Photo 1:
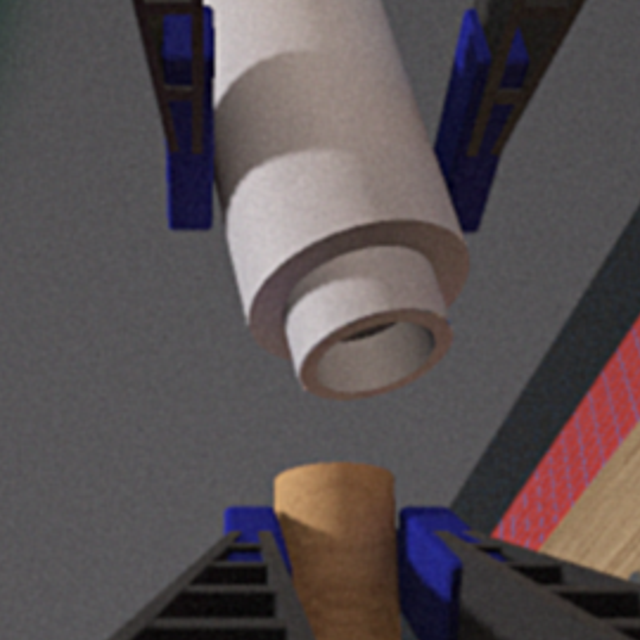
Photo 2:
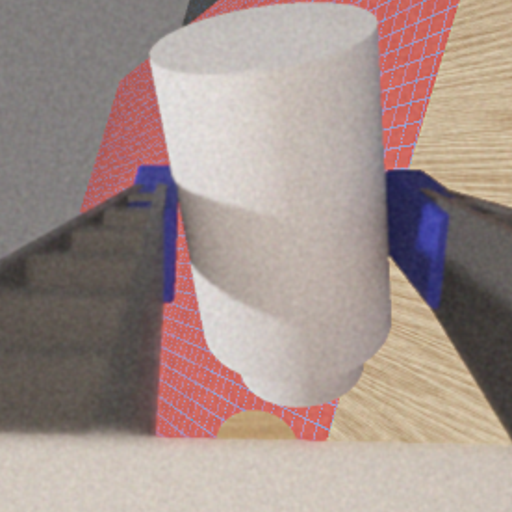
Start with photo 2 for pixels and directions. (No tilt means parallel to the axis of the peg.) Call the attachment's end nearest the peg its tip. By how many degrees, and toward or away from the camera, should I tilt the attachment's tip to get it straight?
6 degrees, away from the camera.

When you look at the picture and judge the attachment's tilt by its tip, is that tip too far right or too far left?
The tip is too far right.

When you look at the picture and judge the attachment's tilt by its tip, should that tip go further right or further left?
The tip should go further left.

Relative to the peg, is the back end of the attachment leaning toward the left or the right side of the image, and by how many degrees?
Toward the left side, 12 degrees

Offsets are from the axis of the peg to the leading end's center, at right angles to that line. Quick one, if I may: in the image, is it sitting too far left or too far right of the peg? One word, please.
right

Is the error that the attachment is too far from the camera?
Yes

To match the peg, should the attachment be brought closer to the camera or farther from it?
Closer

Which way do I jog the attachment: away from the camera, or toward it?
toward
